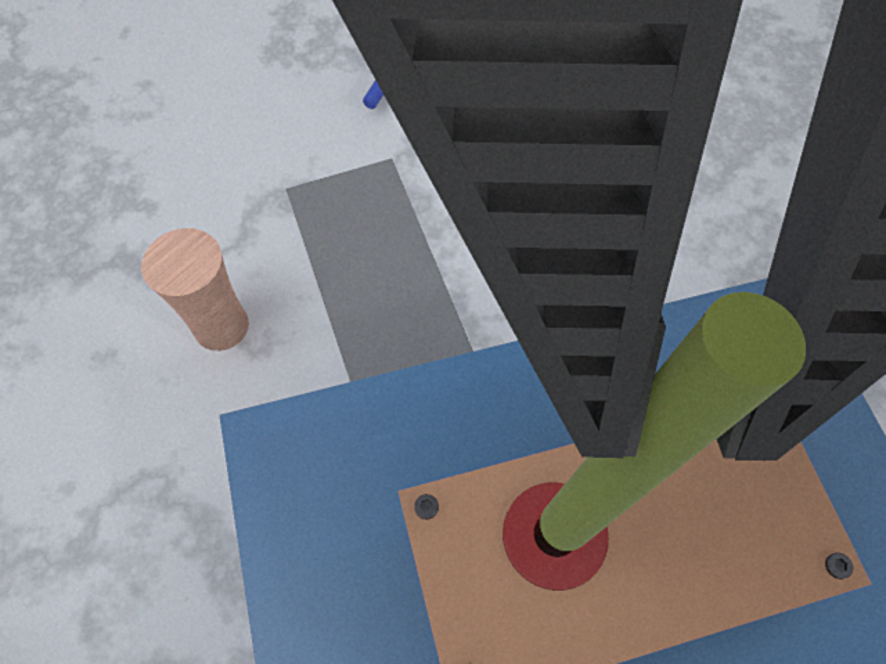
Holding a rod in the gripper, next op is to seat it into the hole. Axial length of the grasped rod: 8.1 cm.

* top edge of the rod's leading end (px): x=563, y=499

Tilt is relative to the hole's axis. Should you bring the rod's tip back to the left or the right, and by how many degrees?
The right, 4°
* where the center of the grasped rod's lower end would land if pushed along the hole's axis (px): x=546, y=552

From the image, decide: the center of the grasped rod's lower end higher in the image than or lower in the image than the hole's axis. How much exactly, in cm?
0.40 cm lower

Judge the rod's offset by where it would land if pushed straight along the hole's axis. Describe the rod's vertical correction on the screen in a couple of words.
Move it up
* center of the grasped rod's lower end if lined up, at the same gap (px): x=576, y=503
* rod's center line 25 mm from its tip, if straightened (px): x=587, y=492
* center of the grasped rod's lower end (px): x=565, y=524
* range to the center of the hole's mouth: 17.8 cm
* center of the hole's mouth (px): x=556, y=534

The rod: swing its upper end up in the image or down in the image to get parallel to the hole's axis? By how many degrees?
0 degrees
